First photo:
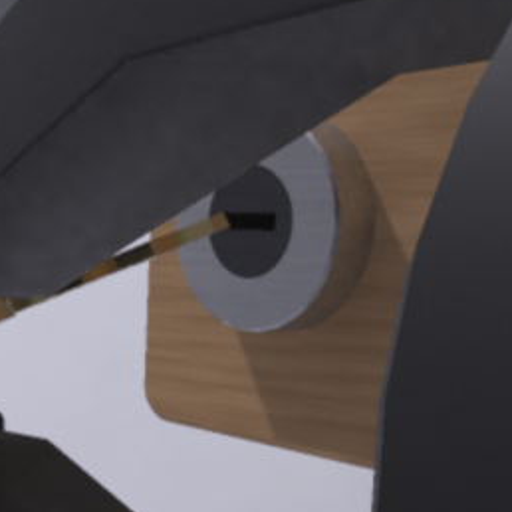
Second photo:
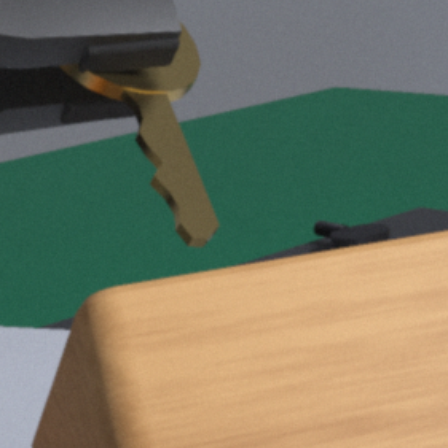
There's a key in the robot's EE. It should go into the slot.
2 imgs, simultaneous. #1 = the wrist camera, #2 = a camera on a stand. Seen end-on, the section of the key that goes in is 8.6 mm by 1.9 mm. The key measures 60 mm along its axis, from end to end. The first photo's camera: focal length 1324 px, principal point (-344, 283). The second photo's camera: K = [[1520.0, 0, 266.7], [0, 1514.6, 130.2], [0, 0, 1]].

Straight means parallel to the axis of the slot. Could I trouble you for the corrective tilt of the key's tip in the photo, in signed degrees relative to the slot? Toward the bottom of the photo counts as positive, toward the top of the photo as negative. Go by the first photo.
+19°

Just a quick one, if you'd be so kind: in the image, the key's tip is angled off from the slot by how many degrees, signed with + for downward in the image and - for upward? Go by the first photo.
-19°

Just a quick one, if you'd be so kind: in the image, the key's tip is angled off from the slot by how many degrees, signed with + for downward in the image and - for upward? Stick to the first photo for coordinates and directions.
-19°

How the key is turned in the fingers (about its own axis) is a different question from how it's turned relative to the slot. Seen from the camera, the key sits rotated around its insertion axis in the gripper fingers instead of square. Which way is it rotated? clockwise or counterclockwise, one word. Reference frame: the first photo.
counterclockwise

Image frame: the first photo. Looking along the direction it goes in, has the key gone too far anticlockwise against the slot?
Yes

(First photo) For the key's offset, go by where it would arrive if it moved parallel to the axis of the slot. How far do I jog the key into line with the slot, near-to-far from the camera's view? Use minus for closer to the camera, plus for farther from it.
+8.9 mm
